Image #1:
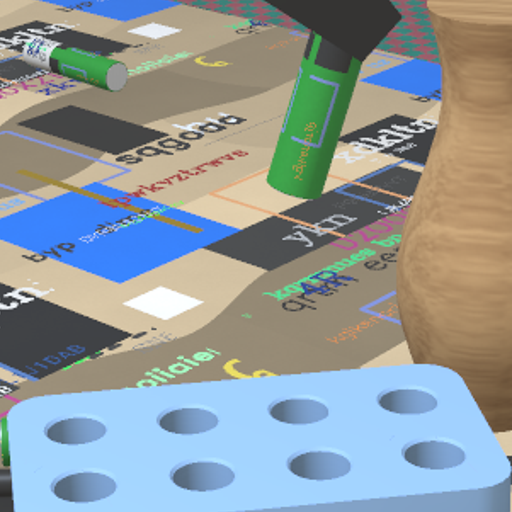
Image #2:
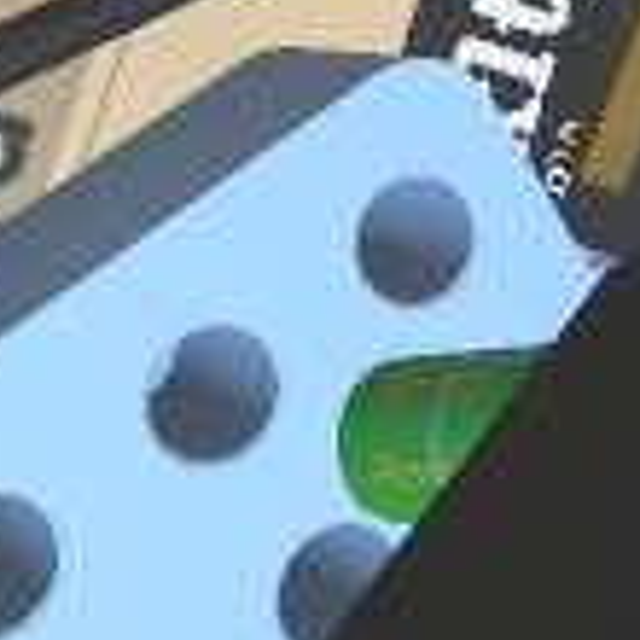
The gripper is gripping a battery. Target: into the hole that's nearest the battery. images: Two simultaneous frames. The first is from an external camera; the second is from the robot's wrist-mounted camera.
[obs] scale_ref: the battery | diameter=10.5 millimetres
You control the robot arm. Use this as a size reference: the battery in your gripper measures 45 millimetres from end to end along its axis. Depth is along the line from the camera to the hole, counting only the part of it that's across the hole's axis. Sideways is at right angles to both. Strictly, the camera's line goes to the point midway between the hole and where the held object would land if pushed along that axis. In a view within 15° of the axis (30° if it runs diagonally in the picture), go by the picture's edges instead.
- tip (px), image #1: (293, 189)
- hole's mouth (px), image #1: (299, 409)
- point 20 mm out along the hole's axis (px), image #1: (298, 313)
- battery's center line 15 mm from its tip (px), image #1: (316, 112)
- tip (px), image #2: (399, 439)
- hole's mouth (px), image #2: (216, 393)
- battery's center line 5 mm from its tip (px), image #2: (446, 436)
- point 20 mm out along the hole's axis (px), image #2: (306, 436)
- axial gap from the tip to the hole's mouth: 42.8 mm
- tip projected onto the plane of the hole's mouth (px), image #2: (186, 347)
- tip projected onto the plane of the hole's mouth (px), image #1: (295, 397)
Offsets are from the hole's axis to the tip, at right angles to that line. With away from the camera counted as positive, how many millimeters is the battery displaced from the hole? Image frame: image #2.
-4.1 mm
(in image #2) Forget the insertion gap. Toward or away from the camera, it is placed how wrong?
Too much toward the camera
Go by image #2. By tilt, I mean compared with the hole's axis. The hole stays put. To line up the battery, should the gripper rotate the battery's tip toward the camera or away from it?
Rotate the tip 8° away from the camera.
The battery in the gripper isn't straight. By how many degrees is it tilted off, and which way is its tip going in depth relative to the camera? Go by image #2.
8°, tip toward the camera
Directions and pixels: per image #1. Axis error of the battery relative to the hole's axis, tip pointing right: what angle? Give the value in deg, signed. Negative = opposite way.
-17
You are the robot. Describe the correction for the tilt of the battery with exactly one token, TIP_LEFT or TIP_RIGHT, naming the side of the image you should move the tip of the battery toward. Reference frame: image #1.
TIP_RIGHT
